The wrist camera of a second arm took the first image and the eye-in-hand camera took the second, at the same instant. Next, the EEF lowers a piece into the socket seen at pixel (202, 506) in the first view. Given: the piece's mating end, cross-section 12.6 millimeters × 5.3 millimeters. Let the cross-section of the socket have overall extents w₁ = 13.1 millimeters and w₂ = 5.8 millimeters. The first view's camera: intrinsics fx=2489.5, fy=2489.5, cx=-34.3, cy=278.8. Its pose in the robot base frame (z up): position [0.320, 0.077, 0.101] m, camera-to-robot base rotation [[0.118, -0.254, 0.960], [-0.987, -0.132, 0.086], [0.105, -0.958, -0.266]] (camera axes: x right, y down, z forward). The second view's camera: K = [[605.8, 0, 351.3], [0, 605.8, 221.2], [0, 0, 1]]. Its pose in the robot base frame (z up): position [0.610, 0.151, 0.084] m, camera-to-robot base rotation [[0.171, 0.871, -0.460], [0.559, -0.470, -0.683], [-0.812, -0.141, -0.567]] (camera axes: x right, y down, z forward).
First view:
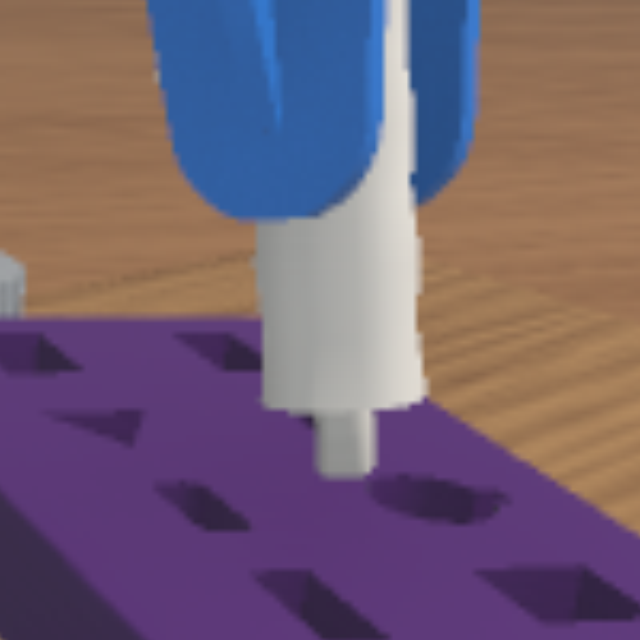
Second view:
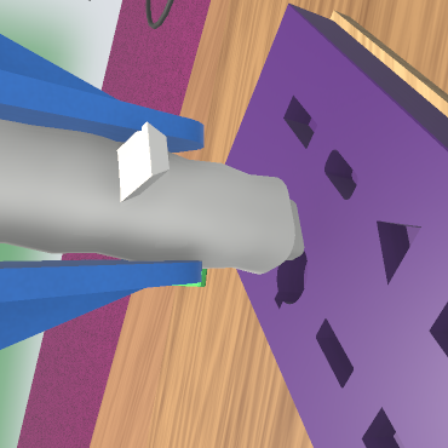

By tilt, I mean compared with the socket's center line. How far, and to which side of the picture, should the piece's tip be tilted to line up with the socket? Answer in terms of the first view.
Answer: 11° to the left
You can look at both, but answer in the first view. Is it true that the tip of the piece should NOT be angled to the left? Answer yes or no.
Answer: no
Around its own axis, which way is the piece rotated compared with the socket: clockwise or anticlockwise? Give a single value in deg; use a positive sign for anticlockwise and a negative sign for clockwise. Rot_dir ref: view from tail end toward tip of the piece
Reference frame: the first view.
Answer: -30
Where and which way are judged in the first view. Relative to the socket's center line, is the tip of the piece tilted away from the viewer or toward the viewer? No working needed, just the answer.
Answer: toward
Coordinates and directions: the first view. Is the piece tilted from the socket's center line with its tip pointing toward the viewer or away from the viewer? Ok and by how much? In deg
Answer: 5 degrees toward
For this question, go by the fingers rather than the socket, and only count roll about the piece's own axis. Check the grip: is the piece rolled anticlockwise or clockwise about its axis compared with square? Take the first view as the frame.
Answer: anticlockwise
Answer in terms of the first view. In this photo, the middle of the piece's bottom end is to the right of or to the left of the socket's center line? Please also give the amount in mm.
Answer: 13.1 mm right
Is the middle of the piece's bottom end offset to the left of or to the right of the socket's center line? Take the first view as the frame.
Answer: right
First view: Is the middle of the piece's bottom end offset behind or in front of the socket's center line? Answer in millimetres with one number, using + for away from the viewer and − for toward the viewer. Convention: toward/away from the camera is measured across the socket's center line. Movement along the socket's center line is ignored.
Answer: 7.0
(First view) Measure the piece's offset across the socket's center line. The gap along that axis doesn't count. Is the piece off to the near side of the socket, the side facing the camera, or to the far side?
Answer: far
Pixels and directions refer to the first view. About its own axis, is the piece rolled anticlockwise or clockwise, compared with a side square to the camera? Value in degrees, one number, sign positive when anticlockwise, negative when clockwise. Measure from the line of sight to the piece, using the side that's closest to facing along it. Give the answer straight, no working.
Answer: -2
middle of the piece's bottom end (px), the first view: (346, 461)
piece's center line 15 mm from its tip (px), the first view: (339, 310)
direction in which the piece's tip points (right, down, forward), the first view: [0.07, 0.99, 0.15]
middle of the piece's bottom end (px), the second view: (292, 230)
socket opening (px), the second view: (340, 174)
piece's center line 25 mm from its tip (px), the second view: (186, 211)
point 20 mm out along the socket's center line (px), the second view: (249, 153)
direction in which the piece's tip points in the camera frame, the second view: [0.68, 0.14, 0.72]
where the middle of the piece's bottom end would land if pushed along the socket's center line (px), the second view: (310, 232)
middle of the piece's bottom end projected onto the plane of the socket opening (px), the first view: (339, 503)
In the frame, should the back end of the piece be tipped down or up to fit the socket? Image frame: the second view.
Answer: down
